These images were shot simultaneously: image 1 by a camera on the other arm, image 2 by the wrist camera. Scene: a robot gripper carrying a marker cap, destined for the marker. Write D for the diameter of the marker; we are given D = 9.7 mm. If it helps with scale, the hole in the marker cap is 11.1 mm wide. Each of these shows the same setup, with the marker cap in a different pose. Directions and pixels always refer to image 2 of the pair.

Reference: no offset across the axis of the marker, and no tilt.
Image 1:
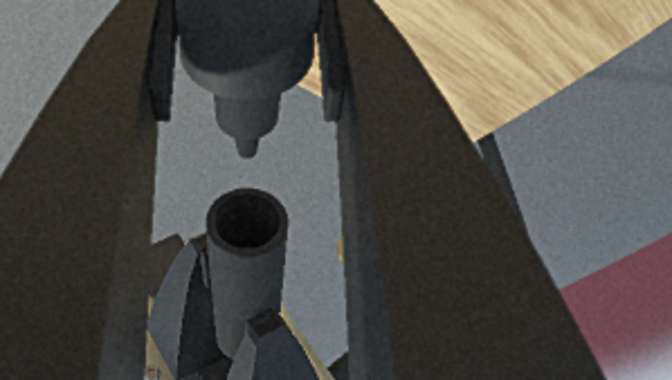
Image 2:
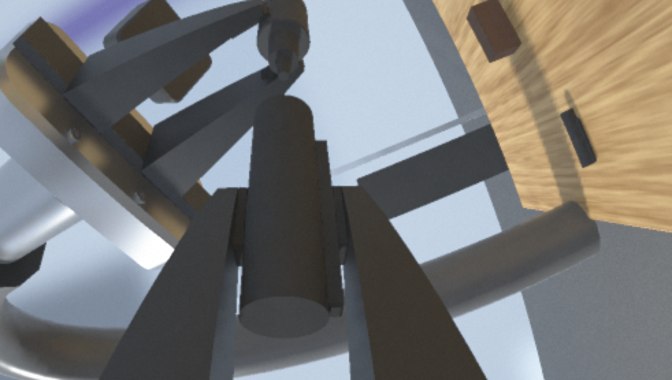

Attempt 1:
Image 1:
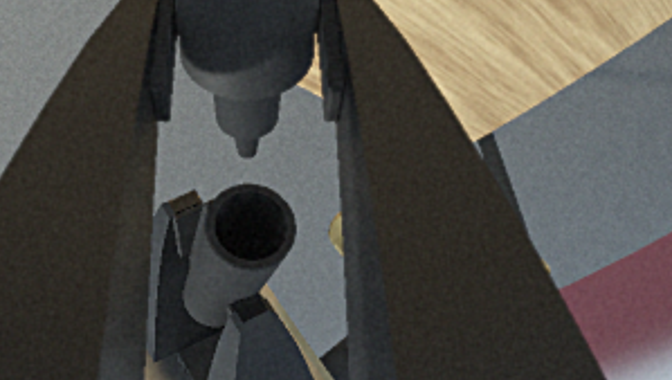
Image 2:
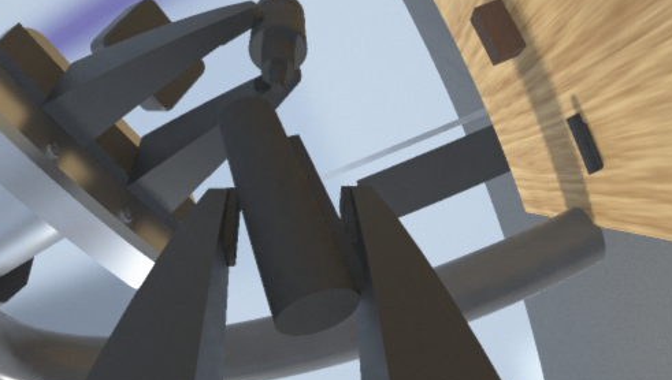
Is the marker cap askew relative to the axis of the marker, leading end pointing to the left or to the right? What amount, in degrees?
left, 15.4°
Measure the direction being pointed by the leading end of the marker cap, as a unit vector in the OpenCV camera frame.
[-0.26, -0.65, 0.72]

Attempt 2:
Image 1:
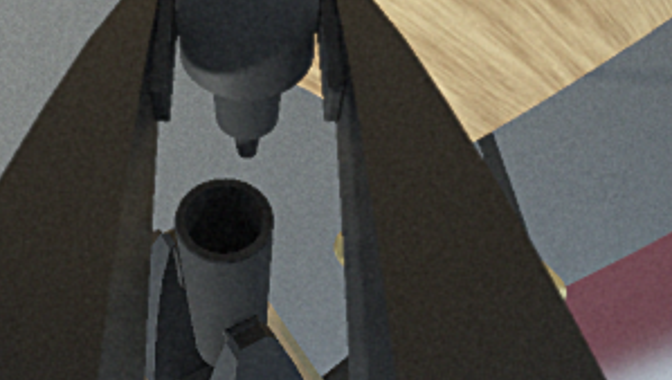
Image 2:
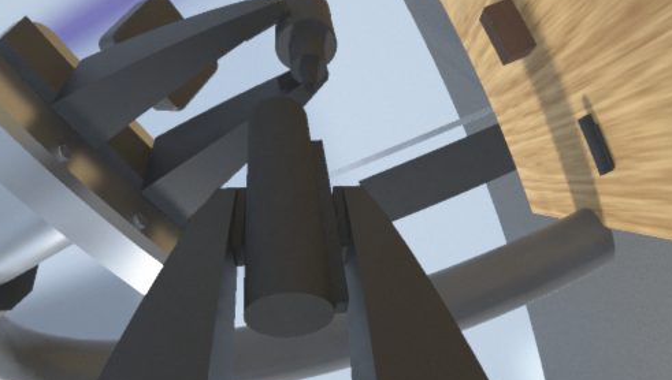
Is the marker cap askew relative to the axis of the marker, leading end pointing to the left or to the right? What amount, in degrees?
left, 2.4°
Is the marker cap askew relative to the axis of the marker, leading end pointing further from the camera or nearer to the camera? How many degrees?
further, 1.2°
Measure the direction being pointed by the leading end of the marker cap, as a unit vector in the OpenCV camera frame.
[-0.03, -0.65, 0.76]

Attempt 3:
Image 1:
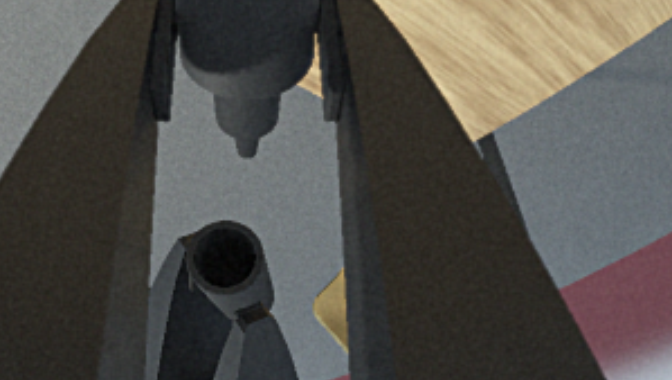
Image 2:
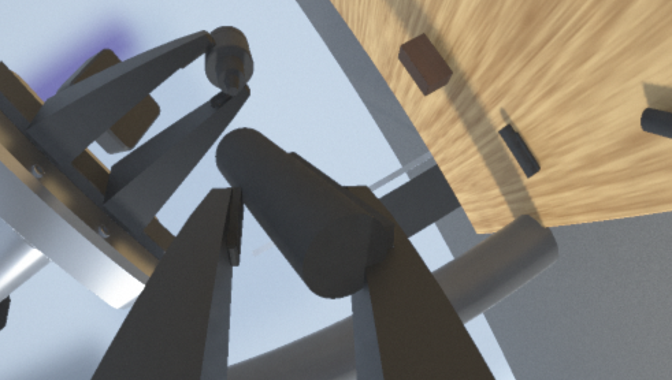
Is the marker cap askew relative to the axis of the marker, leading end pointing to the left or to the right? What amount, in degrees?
left, 13.6°
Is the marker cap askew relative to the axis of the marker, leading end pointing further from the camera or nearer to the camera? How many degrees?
further, 11.7°
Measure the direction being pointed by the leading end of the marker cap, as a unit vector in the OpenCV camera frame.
[-0.36, -0.31, 0.88]

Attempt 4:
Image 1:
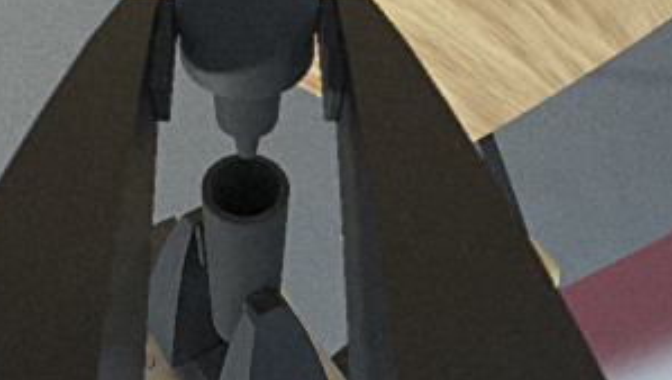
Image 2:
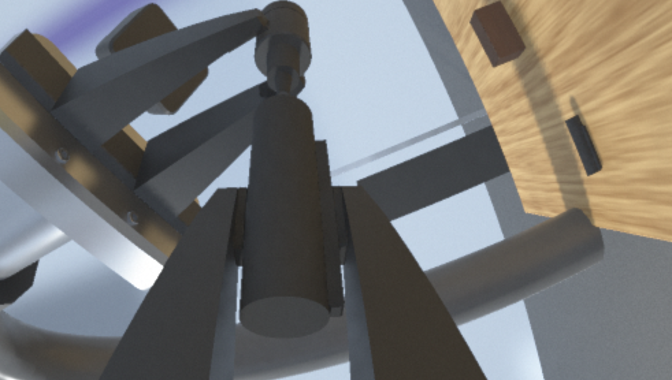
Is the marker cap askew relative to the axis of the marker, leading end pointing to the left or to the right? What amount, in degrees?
left, 0.2°
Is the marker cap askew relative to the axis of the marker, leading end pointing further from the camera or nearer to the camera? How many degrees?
0.0°
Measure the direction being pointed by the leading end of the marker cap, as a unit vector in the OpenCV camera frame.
[0.00, -0.67, 0.74]

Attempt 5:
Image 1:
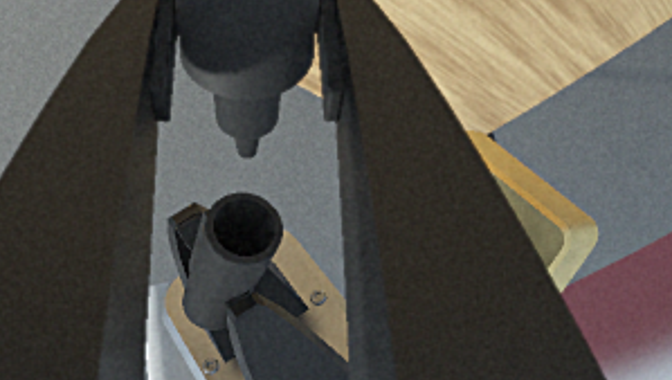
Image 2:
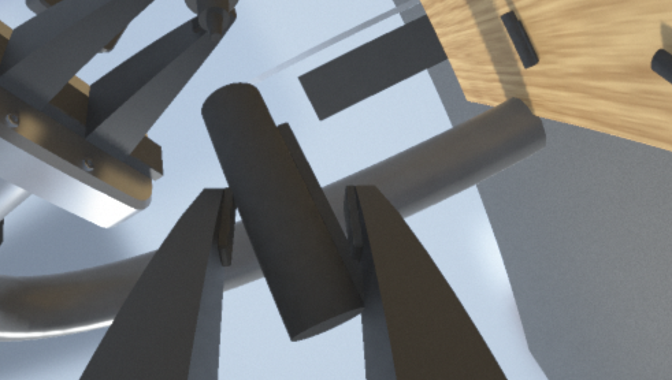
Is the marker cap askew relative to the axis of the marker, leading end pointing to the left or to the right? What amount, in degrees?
left, 12.5°
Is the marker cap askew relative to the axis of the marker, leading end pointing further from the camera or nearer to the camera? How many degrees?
nearer, 3.0°
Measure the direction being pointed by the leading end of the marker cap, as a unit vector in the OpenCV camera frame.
[-0.37, -0.79, 0.48]
